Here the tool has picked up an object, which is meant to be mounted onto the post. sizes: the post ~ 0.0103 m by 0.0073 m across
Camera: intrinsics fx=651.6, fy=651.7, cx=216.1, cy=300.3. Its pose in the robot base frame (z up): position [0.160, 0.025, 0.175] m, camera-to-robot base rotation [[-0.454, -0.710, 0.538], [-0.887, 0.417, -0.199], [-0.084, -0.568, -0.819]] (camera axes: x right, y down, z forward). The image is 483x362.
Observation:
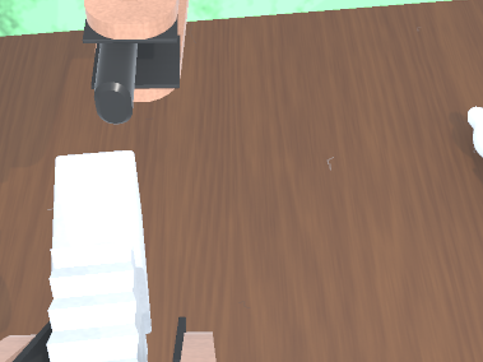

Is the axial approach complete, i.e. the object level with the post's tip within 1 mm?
no
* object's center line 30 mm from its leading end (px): (105, 338)

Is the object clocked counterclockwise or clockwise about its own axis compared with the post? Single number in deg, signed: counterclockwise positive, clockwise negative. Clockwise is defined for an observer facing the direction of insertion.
0
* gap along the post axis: 29 mm
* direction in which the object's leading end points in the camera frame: [-0.13, -0.78, 0.62]

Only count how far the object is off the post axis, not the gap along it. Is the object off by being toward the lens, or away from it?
Toward the lens, 7 mm.

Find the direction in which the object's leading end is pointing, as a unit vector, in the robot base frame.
[0.94, -0.33, -0.06]

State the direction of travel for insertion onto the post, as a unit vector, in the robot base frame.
[0.90, -0.44, 0.01]

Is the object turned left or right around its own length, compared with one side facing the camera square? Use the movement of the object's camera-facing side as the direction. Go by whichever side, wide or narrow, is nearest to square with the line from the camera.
left

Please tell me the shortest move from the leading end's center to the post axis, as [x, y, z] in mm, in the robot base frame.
[0.7, 1.3, -7.2]
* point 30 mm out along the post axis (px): (101, 222)

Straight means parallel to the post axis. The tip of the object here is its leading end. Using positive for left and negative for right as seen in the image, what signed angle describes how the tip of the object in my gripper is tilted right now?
5°
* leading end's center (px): (101, 189)

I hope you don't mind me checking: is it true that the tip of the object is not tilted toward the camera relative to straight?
Yes

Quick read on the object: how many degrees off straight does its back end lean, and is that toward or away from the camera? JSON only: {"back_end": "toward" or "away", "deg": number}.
{"back_end": "toward", "deg": 5}
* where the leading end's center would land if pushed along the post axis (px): (112, 76)
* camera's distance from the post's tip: 13.6 cm

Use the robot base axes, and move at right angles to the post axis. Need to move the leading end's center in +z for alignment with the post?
no
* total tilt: 7 deg
